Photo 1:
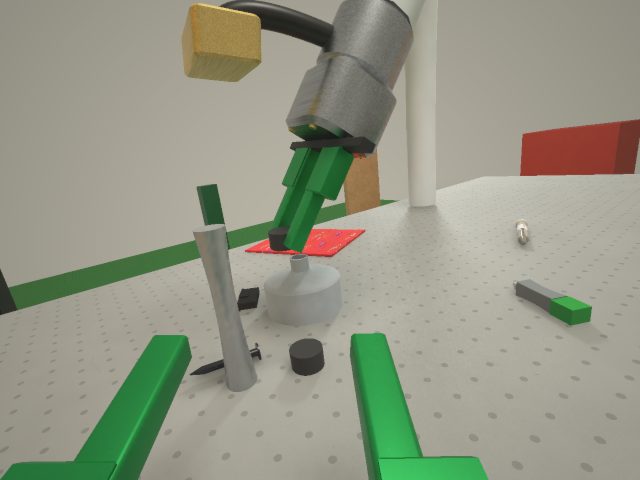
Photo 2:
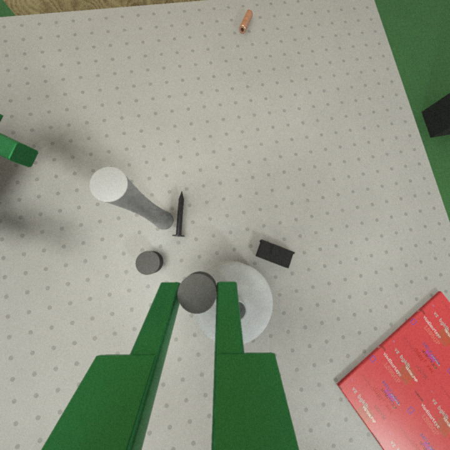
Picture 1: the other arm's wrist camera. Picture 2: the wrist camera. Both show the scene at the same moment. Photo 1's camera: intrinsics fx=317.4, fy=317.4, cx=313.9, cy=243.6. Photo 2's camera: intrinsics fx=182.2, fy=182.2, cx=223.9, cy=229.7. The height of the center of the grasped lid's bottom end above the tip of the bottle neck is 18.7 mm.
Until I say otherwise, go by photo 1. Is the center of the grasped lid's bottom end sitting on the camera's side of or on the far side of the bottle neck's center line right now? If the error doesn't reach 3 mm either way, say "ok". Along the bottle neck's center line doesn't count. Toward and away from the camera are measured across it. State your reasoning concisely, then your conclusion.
Photo 1: leading end at (284, 246), bottle neck at (298, 256)
Photo 2: leading end at (199, 288), bottle neck at (236, 310)
Let g be the gap along the axis, d the offset away from photo 1's camera, and s the offset to the right in photo 1
s ≈ -9.4 mm
In photo 1 it looks 8.8 mm out along the axis: 0.95 g + 0.31 d + 0.01 s = 8.8
In photo 2 it looks -15.3 mm across the axis (right is positive): 0.74 d - 0.68 s = -15.3
Solving: g = 18.9 mm, d = -29.3 mm
So: Camera's side
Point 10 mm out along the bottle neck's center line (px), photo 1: (297, 245)
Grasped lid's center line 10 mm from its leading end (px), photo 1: (282, 233)
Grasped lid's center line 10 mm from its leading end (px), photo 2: (197, 292)
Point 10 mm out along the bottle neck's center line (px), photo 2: (238, 315)
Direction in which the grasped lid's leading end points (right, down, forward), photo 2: [-0.01, 0.12, 0.99]
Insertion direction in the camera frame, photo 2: [-0.07, 0.12, 0.99]
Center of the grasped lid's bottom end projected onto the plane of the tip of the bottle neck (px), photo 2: (201, 283)
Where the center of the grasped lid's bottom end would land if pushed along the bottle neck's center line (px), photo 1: (288, 270)
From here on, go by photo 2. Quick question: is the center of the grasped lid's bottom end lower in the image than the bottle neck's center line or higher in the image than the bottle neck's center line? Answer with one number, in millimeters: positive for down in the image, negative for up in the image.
-18.6
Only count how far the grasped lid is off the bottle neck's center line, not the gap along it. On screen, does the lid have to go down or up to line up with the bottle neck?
Down
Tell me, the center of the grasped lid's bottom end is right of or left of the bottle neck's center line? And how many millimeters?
Left, 24.6 mm
